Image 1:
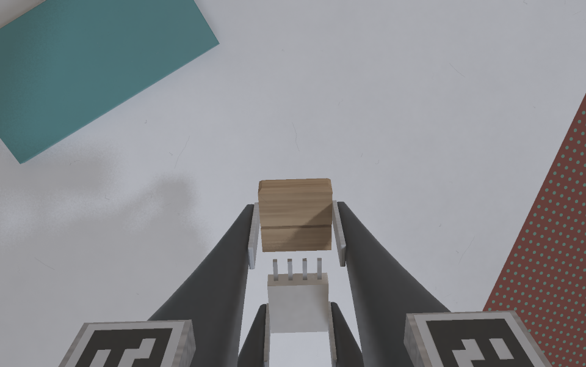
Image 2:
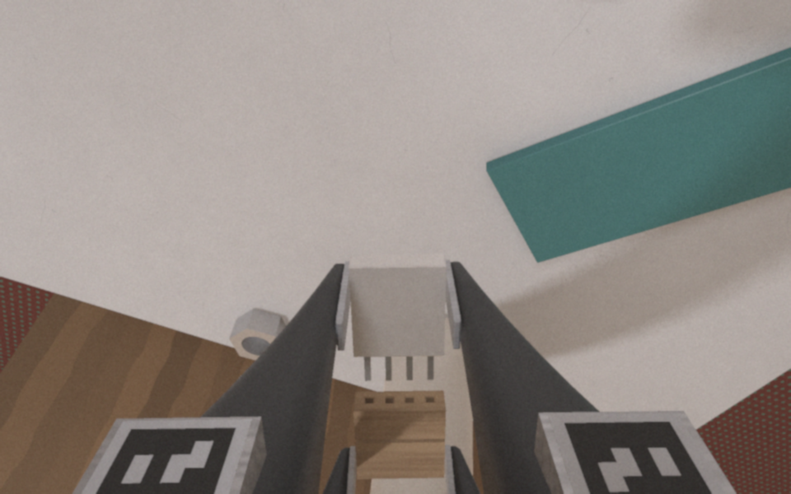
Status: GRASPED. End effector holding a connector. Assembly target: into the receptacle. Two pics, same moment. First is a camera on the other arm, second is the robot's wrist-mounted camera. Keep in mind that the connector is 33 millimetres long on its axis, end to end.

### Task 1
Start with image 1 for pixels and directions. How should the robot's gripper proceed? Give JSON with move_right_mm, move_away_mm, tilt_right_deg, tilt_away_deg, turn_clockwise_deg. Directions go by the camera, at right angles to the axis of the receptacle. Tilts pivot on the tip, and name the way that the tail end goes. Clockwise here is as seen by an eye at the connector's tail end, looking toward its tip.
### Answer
{"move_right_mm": 0.0, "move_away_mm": 0.0, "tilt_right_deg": 0, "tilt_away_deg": 0, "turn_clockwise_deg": 0}

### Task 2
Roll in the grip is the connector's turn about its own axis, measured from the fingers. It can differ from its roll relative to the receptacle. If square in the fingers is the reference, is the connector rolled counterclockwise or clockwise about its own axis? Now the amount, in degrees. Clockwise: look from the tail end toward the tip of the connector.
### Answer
0°

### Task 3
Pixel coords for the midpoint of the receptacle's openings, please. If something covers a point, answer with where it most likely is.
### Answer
[296, 244]

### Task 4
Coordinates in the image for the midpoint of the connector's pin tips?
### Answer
[297, 259]

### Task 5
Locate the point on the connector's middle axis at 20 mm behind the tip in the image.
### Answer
[298, 302]

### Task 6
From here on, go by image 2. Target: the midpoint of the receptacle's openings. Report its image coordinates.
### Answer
[399, 399]

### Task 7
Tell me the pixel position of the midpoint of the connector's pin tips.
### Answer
[399, 378]

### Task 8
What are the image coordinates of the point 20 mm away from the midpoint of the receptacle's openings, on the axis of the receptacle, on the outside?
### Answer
[398, 332]

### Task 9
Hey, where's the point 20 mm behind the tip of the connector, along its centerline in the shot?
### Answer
[398, 308]

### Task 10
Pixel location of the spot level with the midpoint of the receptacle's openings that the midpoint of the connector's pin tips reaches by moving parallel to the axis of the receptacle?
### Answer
[399, 399]

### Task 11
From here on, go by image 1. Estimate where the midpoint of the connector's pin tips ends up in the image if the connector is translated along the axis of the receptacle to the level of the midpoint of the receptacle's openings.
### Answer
[296, 244]
